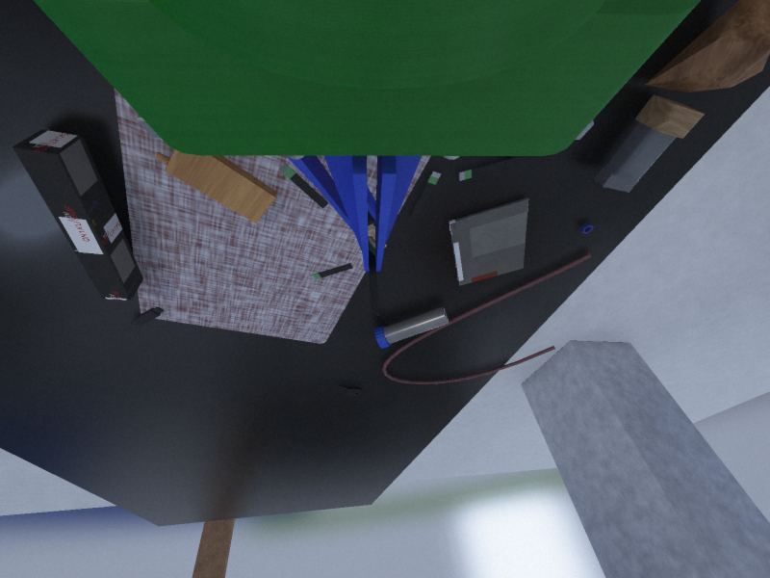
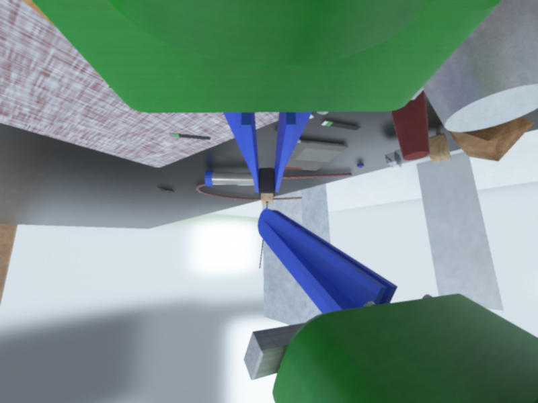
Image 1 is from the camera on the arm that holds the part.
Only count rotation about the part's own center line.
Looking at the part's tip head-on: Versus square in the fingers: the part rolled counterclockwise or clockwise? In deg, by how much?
clockwise, 29°

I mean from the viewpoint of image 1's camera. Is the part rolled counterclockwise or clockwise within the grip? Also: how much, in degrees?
counterclockwise, 29°
